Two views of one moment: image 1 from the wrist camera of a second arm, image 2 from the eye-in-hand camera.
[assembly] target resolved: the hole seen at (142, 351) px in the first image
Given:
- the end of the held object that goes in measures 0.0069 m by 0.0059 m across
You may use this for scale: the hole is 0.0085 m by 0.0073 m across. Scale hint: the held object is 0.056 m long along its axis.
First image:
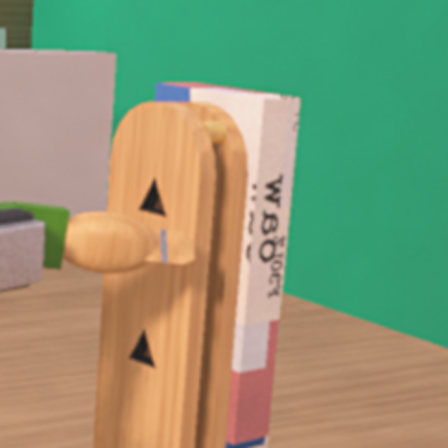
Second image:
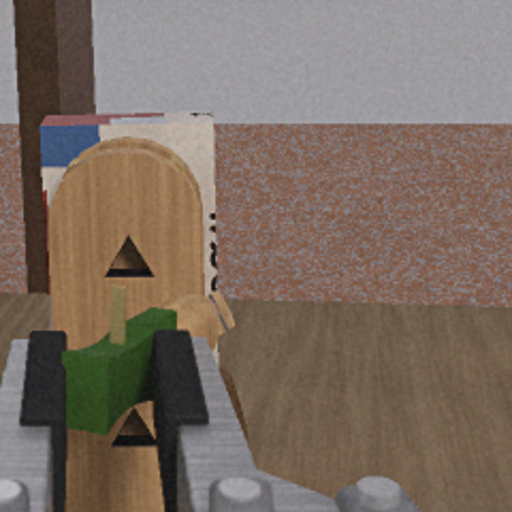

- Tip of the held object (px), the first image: [192, 252]
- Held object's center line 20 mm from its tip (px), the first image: [99, 242]
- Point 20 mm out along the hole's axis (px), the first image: [70, 364]
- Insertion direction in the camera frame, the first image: [0.74, -0.12, 0.66]
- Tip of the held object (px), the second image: [222, 308]
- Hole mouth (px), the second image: [134, 433]
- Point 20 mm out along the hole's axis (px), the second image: [129, 483]
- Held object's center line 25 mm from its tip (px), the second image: [169, 340]
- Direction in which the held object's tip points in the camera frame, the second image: [0.45, -0.08, 0.89]
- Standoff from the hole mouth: 3.7 mm
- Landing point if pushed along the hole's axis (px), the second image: [222, 301]
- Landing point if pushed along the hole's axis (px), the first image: [205, 250]
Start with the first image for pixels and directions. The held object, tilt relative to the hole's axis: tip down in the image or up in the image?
Down
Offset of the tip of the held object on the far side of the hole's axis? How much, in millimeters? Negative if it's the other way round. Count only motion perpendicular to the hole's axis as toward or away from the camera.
-23.9
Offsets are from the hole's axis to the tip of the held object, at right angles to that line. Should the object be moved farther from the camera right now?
Yes
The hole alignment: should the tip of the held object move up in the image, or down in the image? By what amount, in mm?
19.1 mm down
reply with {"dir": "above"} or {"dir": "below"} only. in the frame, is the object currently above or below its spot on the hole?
{"dir": "above"}
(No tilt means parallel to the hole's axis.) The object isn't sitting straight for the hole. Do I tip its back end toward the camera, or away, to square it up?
Toward
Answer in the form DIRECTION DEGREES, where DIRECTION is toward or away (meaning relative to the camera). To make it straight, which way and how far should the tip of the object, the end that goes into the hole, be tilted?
away 18
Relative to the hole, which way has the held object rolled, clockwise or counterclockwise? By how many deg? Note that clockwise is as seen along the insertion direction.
2° clockwise
